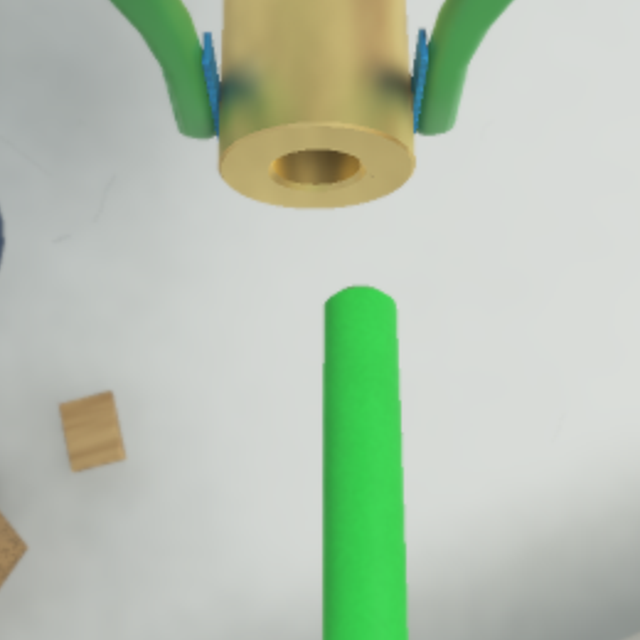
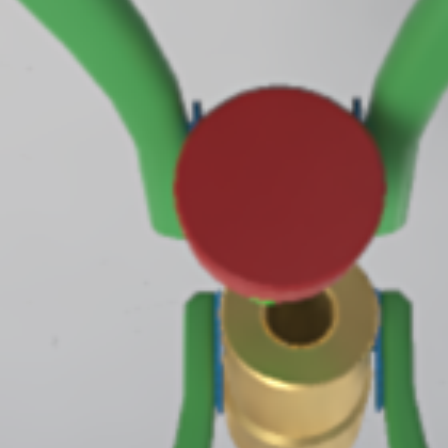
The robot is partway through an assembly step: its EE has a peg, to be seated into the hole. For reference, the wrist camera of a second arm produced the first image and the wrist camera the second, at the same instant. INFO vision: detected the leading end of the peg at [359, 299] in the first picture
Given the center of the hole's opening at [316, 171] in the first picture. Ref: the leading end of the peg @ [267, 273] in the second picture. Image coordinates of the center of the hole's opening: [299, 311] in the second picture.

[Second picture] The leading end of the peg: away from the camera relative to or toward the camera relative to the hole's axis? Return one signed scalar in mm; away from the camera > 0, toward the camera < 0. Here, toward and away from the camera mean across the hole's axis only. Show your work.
The second picture: tip at [267, 273], hole at [299, 311]
The first picture: tip at [359, 299], hole at [316, 171]
Let g be the gap along the axis, d the offset away from the second picture's camera, and s the offset to the right in the second picture
s ≈ -5.1 mm
In the second picture it looks 5.4 mm out along the axis: 0.33 g + 0.94 d + 0.04 s = 5.4
In the first picture it looks 16.0 mm out along the axis: 0.9 g + 0.43 d - 0.01 s = 16.0
Solving: g = 17.9 mm, d = -0.3 mm
So: -0.3
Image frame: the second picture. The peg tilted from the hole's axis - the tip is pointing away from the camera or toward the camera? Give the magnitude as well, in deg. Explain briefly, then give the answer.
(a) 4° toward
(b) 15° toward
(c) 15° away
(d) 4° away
If it were straight, the peg would be seen about 21° from end-on
It's seen about 6° from end-on
Its back end leans 21 - 6 = 15° toward the camera, so its tip points away from the camera
So: c
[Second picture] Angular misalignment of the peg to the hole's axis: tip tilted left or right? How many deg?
Left, 1°
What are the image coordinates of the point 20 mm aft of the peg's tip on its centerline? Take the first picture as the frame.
[362, 446]
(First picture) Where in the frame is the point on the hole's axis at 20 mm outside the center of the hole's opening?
[319, 318]
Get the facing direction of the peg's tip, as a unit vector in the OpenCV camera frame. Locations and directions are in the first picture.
[0.00, -0.89, 0.47]
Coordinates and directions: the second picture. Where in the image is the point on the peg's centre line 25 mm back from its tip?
[270, 254]
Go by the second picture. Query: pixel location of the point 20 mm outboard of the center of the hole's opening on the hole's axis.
[302, 267]
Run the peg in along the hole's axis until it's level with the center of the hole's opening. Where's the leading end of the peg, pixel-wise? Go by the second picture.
[267, 312]
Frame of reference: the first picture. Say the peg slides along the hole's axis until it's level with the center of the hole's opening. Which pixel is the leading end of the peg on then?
[356, 170]
